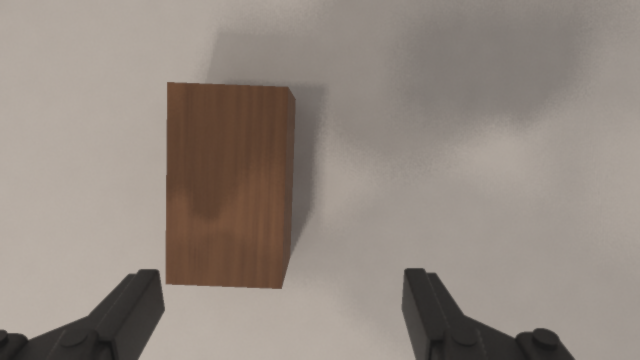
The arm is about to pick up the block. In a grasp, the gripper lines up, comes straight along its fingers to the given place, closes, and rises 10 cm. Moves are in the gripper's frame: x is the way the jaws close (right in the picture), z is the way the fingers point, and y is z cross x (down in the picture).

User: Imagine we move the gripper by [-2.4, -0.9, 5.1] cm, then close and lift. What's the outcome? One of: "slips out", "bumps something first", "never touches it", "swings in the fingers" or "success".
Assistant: success

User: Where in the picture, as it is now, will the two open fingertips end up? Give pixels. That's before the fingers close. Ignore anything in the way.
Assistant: [142, 186] and [311, 185]

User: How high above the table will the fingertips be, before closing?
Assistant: 2.4 cm
